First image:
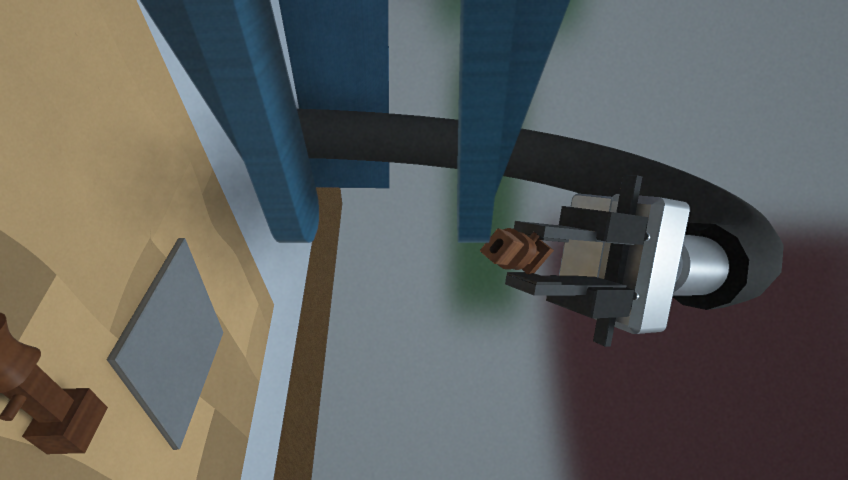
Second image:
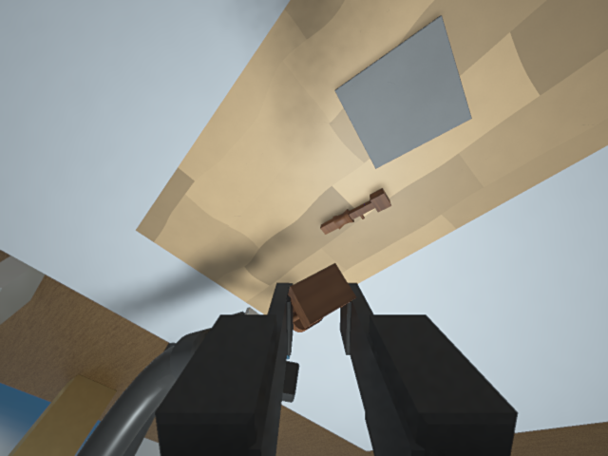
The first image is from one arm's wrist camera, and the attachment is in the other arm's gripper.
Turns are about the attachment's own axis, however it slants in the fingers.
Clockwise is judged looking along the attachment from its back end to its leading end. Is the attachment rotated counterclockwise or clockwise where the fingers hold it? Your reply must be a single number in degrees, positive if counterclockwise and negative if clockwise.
+29.3
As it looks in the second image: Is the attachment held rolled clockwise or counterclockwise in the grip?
counterclockwise
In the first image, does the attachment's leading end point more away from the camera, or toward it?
toward
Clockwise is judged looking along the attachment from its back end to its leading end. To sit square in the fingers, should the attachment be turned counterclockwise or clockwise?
clockwise
